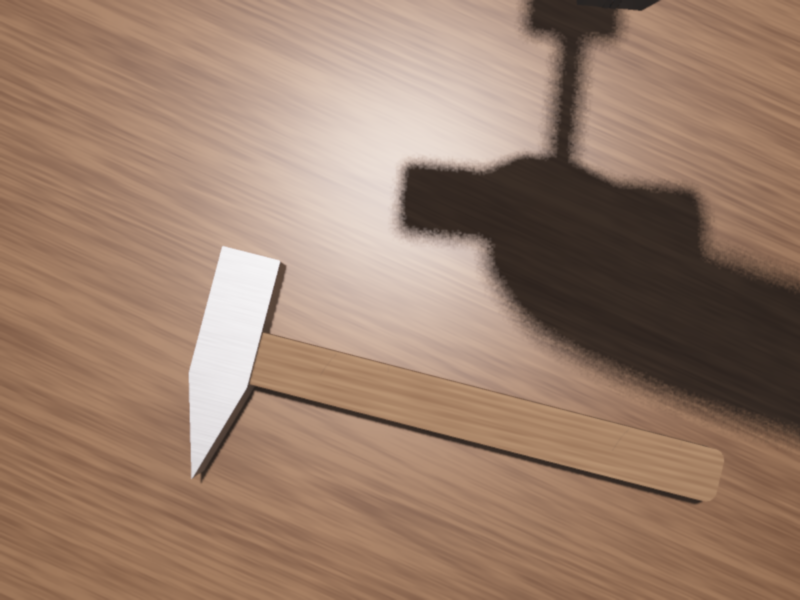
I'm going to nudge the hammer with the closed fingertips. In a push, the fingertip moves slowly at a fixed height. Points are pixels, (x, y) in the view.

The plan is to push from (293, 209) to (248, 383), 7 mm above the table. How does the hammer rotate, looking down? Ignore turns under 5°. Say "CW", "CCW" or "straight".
CCW
